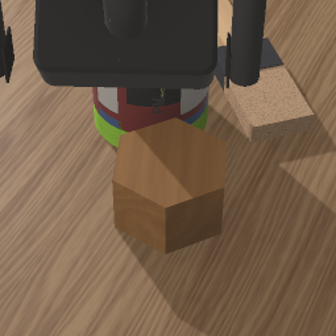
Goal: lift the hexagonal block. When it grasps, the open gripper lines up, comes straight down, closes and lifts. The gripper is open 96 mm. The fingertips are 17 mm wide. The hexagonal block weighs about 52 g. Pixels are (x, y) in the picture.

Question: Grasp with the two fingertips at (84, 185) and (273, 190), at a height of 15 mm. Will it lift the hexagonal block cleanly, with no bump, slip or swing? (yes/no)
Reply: yes
